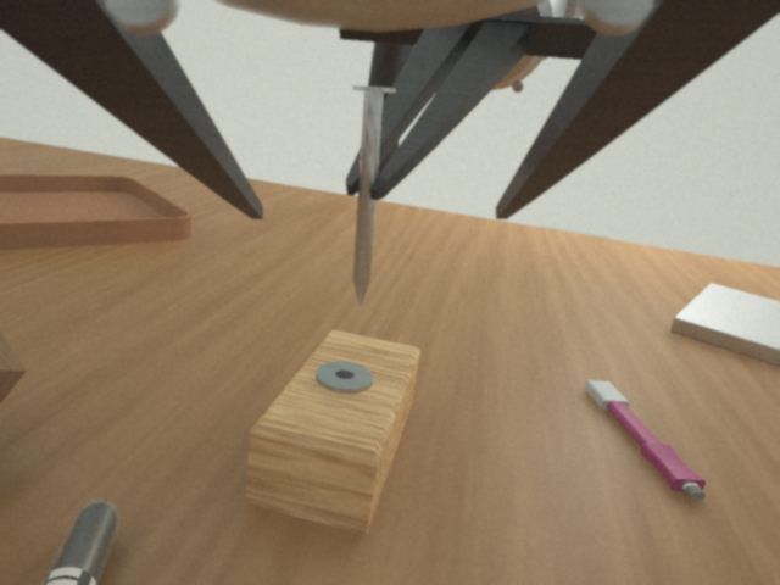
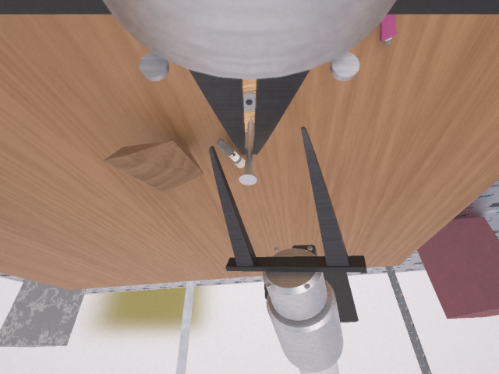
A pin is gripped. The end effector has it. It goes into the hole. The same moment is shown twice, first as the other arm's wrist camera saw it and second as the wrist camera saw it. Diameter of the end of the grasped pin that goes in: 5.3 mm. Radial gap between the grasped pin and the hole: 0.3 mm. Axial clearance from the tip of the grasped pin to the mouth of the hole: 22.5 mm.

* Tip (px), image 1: (359, 305)
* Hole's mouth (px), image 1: (344, 374)
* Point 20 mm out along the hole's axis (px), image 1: (352, 314)
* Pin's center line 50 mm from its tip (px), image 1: (371, 131)
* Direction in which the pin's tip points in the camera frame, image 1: [-0.07, 0.95, 0.31]
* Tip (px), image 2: (251, 117)
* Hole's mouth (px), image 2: (249, 102)
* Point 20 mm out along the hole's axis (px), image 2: (249, 117)
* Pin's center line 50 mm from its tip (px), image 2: (248, 166)
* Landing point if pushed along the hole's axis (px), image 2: (250, 100)
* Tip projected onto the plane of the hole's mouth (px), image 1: (351, 372)
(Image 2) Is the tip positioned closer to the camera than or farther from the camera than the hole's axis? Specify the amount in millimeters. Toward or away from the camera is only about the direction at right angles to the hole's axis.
Closer, 2 mm
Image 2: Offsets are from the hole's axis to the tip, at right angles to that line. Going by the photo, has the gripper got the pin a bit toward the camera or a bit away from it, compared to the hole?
A bit toward the camera, 2 mm.
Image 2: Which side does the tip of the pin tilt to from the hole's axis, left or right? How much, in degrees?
Right, 3.8°
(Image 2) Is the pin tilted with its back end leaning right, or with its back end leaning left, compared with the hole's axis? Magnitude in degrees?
Left, 3.8°
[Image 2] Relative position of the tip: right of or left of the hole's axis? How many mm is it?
Right, 1 mm
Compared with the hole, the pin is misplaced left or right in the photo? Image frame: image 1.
Right
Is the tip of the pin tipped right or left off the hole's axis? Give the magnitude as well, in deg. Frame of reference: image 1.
Right, 3.4°
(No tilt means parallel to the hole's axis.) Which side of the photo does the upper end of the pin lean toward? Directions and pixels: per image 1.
The left.
